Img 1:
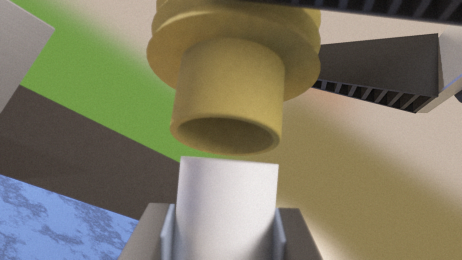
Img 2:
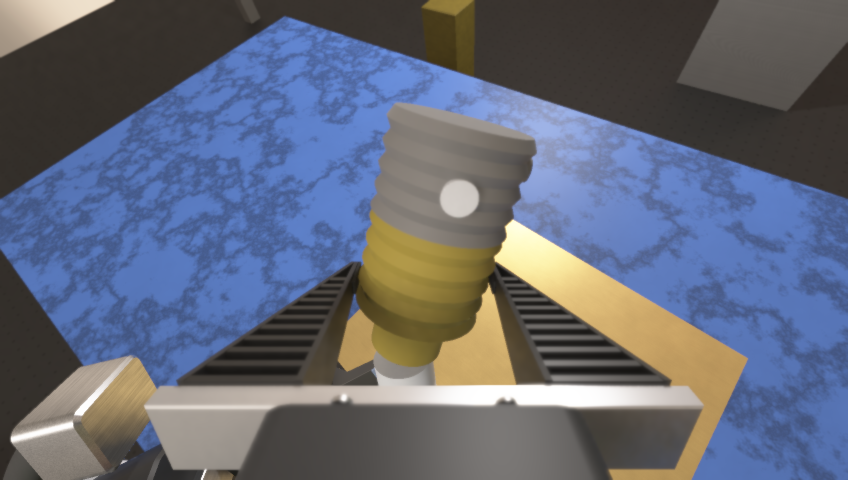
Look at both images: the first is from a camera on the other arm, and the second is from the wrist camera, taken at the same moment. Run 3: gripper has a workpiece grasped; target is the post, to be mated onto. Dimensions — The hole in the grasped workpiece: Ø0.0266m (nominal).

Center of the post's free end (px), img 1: x=229, y=160
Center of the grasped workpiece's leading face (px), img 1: x=225, y=137
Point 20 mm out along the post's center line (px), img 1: x=235, y=86
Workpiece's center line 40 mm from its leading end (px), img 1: x=238, y=18
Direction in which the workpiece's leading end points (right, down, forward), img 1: [-0.10, 0.92, -0.38]
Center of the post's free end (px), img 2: x=402, y=355
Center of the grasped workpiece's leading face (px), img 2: x=406, y=341
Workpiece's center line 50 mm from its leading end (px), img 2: x=433, y=239
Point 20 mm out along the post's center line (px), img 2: x=396, y=319
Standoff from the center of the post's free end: 6.1 mm
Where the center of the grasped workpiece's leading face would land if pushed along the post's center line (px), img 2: x=407, y=351
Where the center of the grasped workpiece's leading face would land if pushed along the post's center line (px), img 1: x=223, y=159
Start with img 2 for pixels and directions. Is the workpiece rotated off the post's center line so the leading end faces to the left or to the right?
Left
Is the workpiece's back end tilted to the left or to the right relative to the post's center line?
Right
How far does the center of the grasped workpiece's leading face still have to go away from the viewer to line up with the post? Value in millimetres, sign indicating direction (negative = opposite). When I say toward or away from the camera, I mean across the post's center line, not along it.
-1.8
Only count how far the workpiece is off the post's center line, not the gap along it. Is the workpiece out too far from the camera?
Yes
